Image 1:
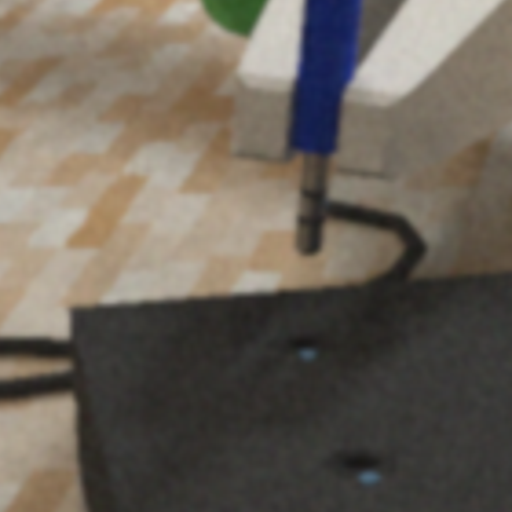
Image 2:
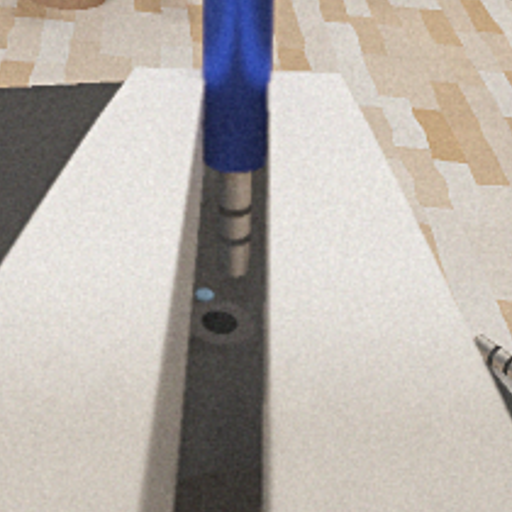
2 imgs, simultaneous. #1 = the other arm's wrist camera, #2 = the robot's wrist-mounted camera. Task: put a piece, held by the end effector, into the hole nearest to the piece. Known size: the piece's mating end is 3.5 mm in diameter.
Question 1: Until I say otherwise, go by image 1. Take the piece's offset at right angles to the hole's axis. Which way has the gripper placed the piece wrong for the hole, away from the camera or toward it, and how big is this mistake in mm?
Away from the camera, 4.8 mm.
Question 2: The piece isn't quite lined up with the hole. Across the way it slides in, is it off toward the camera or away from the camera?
away
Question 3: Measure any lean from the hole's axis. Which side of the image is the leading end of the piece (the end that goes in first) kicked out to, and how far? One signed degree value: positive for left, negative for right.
7°
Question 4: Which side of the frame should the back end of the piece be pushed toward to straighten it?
Left
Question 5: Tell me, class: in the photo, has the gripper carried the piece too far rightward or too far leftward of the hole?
It has carried it too far rightward.
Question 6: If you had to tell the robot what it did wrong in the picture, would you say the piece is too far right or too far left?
I'd say it's too far right.
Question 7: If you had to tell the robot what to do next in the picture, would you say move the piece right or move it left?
I'd say move it left.
